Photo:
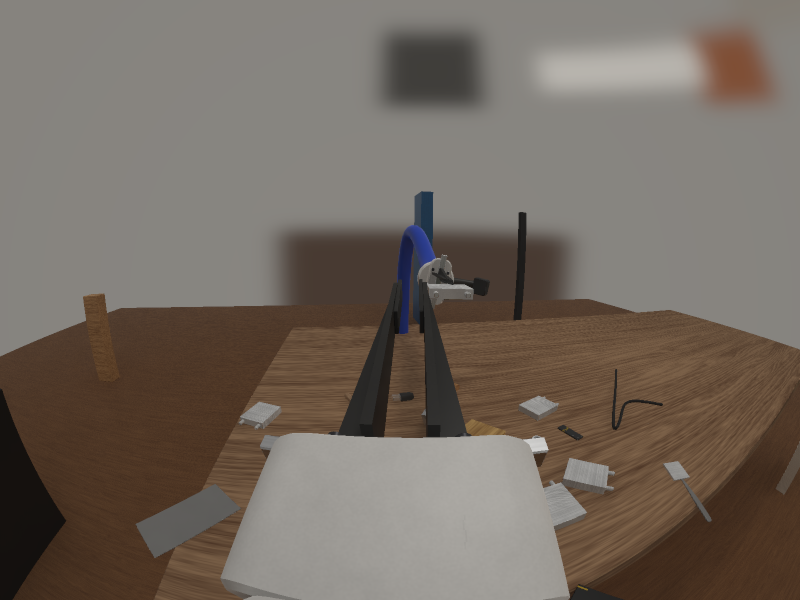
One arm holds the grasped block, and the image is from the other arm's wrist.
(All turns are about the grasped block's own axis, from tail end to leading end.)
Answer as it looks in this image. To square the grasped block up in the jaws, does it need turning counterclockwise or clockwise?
Clockwise
